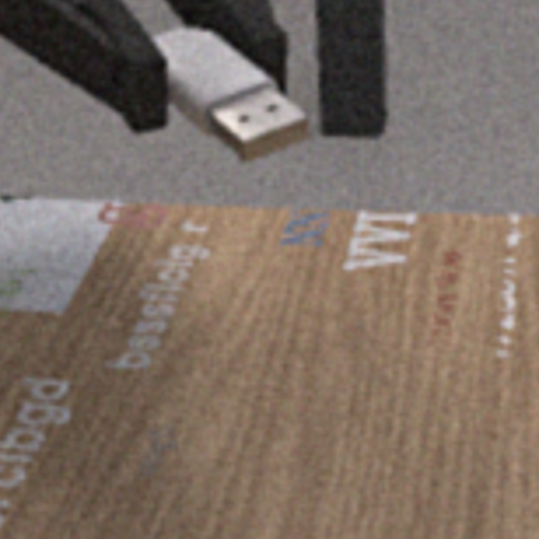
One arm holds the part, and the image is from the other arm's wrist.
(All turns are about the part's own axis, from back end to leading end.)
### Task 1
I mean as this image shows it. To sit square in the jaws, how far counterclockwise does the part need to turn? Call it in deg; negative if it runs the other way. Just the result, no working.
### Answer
-6

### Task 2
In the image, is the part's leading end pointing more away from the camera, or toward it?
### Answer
Toward

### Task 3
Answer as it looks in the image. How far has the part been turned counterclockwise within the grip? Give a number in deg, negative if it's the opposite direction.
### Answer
6
